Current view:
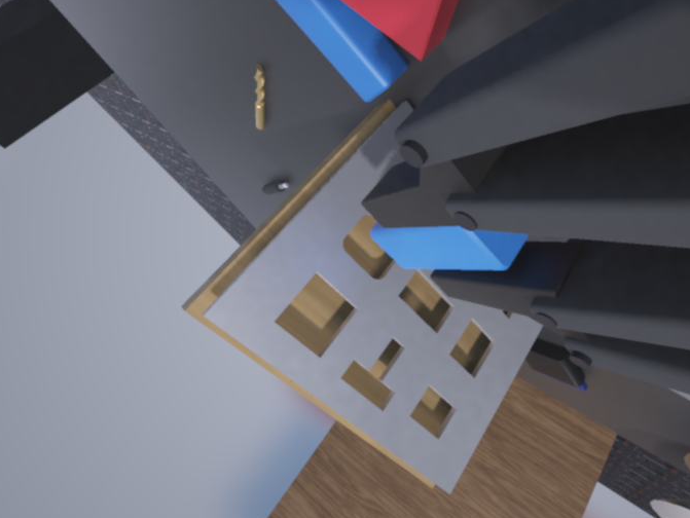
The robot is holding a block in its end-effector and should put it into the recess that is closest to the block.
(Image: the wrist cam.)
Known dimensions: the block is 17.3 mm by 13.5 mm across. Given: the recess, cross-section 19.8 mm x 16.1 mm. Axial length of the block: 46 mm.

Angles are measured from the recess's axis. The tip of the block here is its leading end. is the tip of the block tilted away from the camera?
yes

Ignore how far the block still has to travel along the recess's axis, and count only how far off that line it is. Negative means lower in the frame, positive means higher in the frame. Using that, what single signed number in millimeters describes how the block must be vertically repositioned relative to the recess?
-3.5 mm

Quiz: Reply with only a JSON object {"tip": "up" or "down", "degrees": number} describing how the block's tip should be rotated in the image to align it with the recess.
{"tip": "up", "degrees": 3}

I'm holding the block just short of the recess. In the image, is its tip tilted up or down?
Down

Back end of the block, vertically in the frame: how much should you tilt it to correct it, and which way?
3°, down
